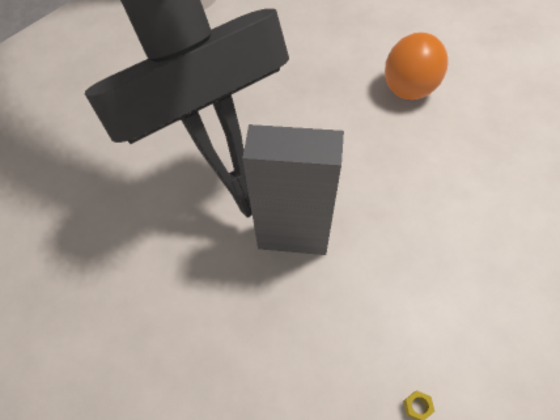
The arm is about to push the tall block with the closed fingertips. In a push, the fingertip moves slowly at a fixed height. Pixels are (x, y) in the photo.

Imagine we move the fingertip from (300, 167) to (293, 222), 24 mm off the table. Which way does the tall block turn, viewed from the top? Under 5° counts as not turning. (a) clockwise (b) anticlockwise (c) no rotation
c
